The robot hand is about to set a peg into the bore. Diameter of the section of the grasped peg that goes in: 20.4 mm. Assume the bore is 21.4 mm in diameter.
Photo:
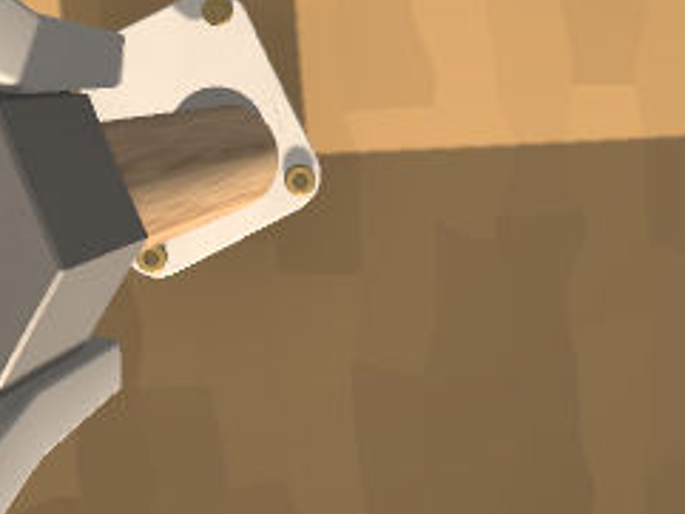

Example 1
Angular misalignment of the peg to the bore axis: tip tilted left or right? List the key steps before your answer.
Tip at (233, 155)
50 mm back along its center line: (125, 185)
If it were straight, that would be at (235, 194)
The difference has a component of 110.6 px left
At about 6.43 px/mm, that's 110.6 / 6.43 = 17.2 mm
Its rear end leans asin(17.2 / 50) = 20° that way, so its tip points right
Final answer: Right

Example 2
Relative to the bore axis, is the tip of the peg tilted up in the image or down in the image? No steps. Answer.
Down

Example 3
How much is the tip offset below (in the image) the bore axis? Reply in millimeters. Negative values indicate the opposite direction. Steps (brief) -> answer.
Tip at (233, 155), bore at (217, 137)
Gap along the axis ≈ 16.5 mm
Pushed straight in, it lands at (232, 146)
Its miss has a component of 9.8 px down in the image
Scale that way ≈ 4.74 px/mm
Offset = 9.8 / 4.74 = 2.1 mm
Final answer: +2.1

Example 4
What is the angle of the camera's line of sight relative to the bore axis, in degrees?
6 deg

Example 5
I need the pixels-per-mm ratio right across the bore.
4.7

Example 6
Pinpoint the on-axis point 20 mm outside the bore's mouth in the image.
(216, 147)
